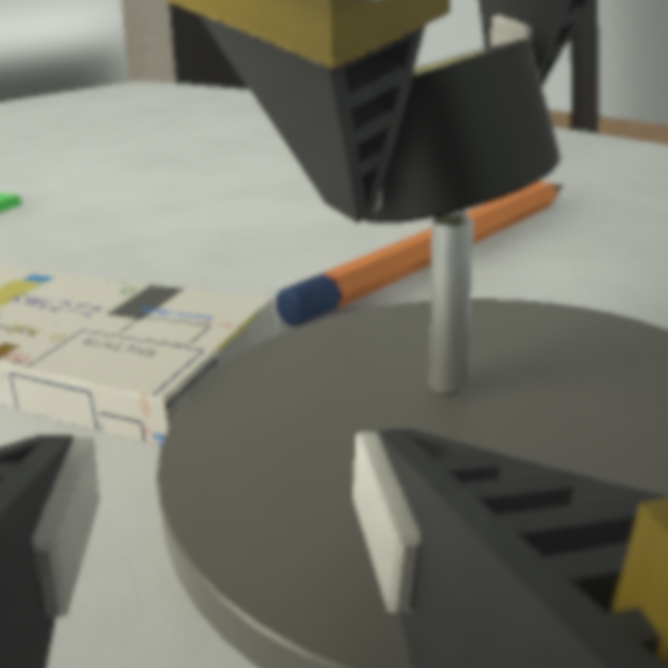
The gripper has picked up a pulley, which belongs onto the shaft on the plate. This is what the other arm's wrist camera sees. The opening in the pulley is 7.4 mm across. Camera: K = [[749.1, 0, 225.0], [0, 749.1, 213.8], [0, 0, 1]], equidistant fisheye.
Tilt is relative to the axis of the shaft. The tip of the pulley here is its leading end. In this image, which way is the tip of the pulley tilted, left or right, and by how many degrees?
Right, 15.5 degrees
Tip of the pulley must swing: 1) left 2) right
1
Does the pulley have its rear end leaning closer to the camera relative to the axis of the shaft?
No
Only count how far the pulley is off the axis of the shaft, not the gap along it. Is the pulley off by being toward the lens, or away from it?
Toward the lens, 3 mm.
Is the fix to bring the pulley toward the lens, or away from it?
Away from the lens, 3 mm.
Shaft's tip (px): (452, 211)
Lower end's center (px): (458, 188)
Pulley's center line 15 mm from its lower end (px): (431, 93)
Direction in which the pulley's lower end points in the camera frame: [0.32, 0.94, 0.13]
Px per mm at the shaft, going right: 6.2
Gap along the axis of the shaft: 5 mm
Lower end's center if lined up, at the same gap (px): (452, 183)
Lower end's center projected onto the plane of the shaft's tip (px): (458, 218)
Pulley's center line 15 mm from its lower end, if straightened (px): (457, 90)
